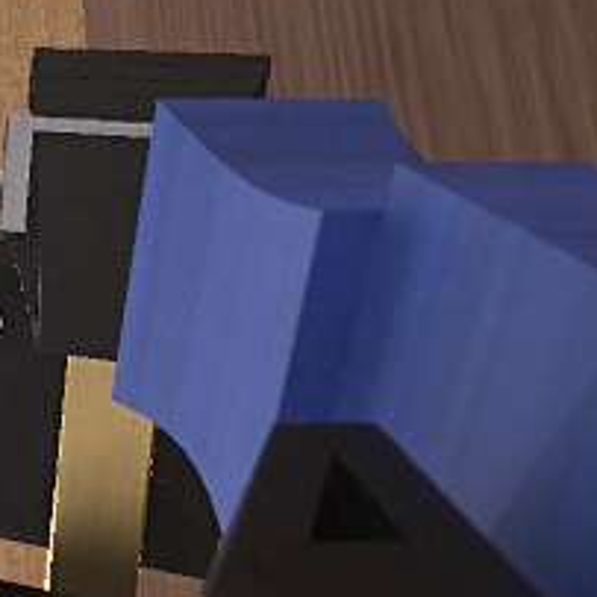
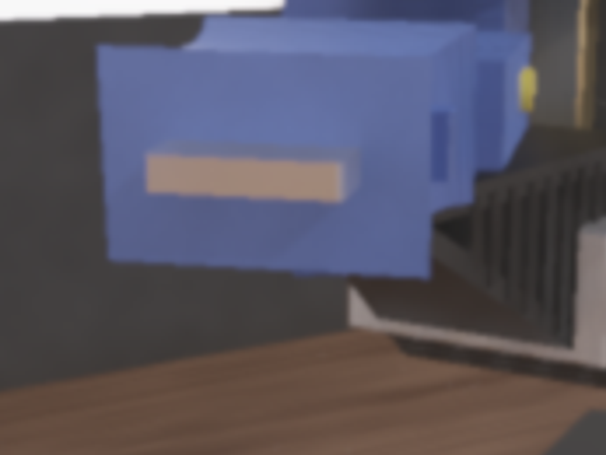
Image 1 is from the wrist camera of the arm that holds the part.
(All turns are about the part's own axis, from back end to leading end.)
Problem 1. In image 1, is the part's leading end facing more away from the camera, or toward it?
Away
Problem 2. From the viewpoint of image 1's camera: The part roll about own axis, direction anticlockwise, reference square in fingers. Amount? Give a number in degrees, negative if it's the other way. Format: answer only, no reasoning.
0
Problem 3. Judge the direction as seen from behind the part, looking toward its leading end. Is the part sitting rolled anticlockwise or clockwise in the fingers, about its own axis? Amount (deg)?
0°
